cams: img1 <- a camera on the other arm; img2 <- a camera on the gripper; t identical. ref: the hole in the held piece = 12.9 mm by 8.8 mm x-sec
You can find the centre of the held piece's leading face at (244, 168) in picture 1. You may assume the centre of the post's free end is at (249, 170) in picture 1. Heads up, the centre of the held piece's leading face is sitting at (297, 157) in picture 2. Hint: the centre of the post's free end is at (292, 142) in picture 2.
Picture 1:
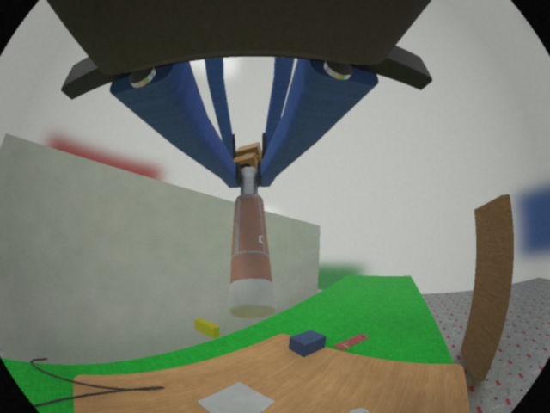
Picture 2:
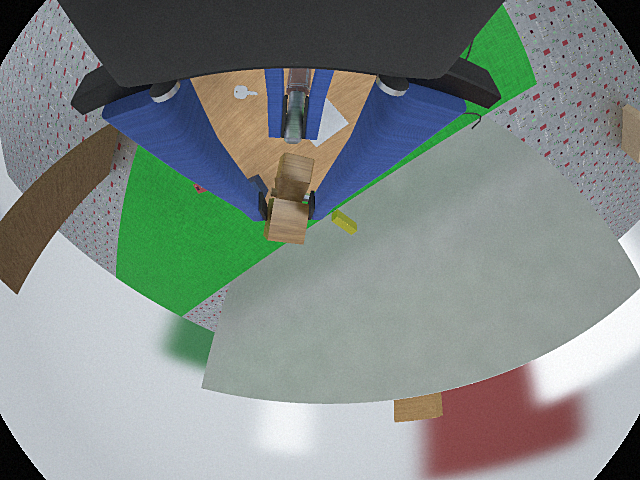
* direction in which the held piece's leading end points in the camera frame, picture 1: [0.00, 0.49, -0.87]
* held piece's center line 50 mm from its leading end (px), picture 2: (283, 230)
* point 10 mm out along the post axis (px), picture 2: (291, 156)
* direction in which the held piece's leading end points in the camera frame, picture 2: [0.17, -0.98, -0.10]
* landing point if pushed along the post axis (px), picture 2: (298, 145)
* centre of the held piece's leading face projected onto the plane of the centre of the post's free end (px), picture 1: (244, 174)
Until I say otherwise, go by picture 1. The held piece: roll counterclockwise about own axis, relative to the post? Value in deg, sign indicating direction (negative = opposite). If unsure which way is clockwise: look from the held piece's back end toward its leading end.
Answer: -16
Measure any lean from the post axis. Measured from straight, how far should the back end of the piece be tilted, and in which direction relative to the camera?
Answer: 8°, toward the camera
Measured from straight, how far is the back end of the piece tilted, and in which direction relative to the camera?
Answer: 8°, away from the camera
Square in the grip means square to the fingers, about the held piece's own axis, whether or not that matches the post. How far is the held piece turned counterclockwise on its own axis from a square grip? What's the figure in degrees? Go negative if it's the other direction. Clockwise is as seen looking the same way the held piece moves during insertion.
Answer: -14
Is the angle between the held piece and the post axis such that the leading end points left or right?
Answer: left
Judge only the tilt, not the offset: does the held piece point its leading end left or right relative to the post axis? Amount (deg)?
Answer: left, 7°
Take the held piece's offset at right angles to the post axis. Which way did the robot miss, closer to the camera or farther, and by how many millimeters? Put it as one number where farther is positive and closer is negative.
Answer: +4 mm
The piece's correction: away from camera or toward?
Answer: Toward the camera.
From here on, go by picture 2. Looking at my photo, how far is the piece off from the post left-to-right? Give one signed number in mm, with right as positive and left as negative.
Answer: +4 mm
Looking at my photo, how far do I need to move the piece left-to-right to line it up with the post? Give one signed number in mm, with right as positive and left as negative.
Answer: -4 mm
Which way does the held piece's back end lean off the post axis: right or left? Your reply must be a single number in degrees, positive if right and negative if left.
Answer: -6
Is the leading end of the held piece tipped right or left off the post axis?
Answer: right
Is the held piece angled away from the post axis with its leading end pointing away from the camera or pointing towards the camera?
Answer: towards
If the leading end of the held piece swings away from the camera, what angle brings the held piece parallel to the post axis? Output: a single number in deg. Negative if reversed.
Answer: 8
